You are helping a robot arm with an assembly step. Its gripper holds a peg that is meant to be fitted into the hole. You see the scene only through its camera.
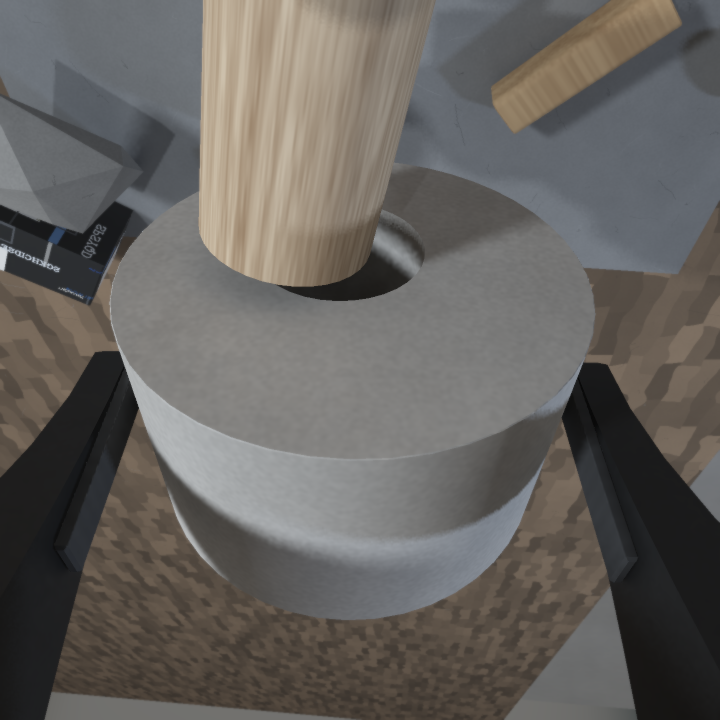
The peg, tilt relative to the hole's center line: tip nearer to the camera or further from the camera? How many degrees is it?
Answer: further, 1 deg
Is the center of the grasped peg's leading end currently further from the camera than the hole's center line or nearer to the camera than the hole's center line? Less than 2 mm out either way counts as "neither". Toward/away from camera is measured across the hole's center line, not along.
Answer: neither
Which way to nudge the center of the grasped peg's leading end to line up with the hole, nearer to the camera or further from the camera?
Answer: further
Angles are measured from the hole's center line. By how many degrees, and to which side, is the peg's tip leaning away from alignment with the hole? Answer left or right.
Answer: 10 degrees, left
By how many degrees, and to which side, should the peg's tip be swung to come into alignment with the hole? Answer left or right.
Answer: 10 degrees, right
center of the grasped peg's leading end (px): [287, 231]
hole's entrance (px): [339, 246]
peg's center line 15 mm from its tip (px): [305, 102]
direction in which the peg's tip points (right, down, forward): [-0.20, 0.69, 0.69]
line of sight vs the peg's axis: 56 deg
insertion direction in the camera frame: [-0.03, 0.71, 0.70]
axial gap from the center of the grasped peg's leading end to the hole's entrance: 3 mm
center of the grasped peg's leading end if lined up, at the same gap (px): [339, 224]
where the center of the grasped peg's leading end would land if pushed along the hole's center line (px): [288, 254]
